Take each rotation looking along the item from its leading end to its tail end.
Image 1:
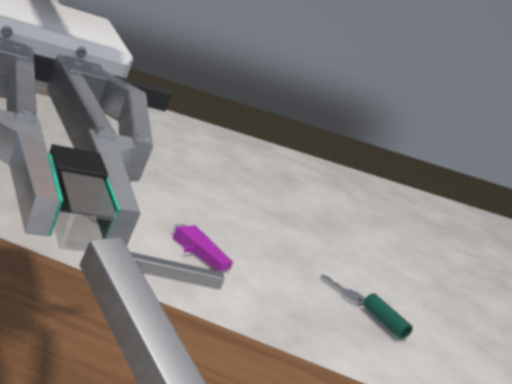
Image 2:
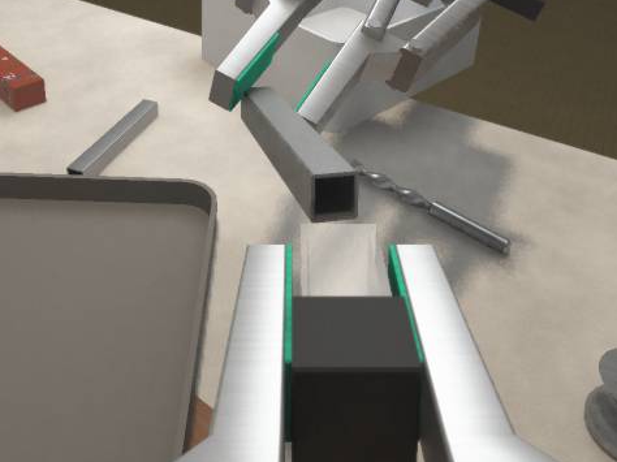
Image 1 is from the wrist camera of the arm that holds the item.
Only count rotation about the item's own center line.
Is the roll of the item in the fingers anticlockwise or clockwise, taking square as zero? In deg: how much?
Anticlockwise, 27°

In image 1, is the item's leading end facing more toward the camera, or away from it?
Away
